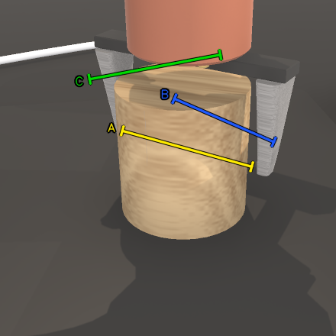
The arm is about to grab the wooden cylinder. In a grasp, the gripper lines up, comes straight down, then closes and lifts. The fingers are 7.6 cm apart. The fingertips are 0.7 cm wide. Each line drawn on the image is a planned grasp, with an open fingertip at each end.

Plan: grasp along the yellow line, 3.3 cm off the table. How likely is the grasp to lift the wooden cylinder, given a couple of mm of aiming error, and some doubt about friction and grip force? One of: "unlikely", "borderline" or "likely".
likely
